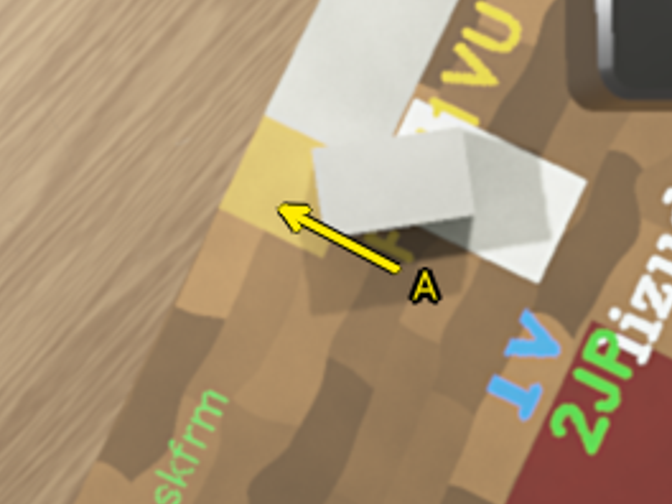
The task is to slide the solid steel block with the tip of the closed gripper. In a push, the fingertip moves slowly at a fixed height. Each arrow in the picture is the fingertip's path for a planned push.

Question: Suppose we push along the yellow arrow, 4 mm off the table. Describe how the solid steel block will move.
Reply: It slides, and turns clockwise by about 30° (seen from above).
